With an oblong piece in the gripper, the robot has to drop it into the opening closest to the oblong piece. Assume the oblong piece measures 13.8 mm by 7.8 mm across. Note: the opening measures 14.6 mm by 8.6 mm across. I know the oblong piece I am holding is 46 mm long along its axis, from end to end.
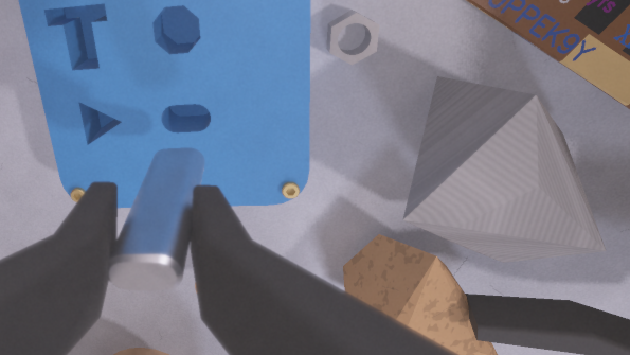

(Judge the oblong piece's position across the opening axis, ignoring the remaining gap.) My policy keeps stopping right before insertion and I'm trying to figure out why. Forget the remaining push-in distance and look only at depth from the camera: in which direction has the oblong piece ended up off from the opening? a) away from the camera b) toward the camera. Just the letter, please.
a
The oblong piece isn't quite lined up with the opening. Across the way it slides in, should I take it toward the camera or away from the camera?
toward
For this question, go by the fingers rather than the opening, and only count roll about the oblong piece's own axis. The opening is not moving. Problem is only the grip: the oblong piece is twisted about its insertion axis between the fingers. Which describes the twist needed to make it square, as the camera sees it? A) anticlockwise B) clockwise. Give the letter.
B
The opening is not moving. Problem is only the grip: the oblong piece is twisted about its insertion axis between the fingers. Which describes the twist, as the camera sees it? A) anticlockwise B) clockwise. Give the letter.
A
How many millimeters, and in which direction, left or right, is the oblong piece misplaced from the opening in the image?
1.9 mm, right
